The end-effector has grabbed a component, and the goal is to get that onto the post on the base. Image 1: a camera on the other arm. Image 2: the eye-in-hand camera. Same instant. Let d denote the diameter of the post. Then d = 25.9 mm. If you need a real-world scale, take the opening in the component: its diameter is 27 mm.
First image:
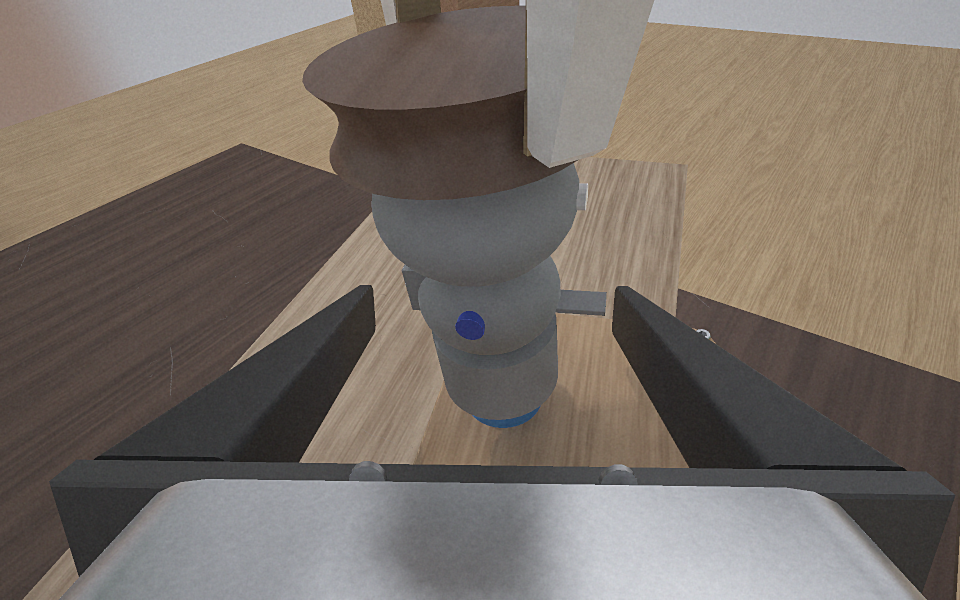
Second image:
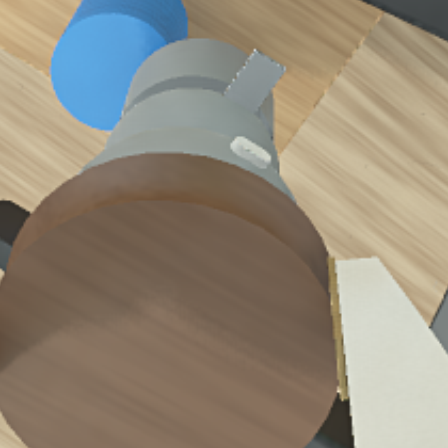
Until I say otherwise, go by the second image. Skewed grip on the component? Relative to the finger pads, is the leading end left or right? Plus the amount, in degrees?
1° right
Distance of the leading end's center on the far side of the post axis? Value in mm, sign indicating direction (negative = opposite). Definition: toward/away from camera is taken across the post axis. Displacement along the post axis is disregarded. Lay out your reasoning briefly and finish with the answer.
The second image: leading end at x=200, y=105, post at x=113, y=73
The first image: leading end at x=501, y=372, post at x=499, y=326
Let g be the gap along the axis, d the offset away from the second image's camera, and s the offset to the right in the second image
s ≈ 19.0 mm
In the second image it looks -0.1 mm out along the axis: 0.37 g + 0.92 d - 0.1 s = -0.1
In the first image it looks -12.5 mm out along the axis: 0.72 g - 0.05 d - 0.69 s = -12.5
Solving: g = 1.0 mm, d = 1.6 mm
So: +1.6
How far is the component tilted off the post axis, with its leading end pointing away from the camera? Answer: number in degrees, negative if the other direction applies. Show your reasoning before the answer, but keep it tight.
If it were straight, the component would be seen about 22° from end-on
It's seen about 25° from end-on
Its tail end leans 25 - 22 = 3° away from the camera, so its leading end points toward the camera
So: -3
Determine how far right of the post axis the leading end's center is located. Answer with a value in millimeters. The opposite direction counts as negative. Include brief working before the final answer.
Leading end at x=200, y=105, post at x=113, y=73
Gap along the axis ≈ 1.0 mm
Pushed straight on, it lands at x=201, y=104
Its miss has a component of 92.6 px right
Scale that way ≈ 4.87 px/mm
Offset = 92.6 / 4.87 = 19.0 mm
So: +19.0
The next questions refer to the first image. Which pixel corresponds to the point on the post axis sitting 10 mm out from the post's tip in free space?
x=497, y=300
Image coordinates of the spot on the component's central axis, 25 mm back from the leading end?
x=490, y=303
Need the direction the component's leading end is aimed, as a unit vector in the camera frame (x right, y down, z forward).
[0.12, 0.74, 0.66]
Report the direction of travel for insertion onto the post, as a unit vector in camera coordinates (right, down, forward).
[0.07, 0.76, 0.65]
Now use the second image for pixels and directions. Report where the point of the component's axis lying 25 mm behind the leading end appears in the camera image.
x=192, y=163
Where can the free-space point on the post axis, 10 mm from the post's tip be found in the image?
x=106, y=91
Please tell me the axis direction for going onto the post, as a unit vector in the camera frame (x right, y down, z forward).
[0.00, -0.28, 0.96]
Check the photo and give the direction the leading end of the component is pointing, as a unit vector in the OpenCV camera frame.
[0.00, -0.34, 0.94]
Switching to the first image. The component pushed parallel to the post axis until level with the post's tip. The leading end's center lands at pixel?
x=501, y=375
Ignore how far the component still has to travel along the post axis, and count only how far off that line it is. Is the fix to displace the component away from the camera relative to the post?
Yes
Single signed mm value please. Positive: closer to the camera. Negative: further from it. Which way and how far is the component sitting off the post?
19.1
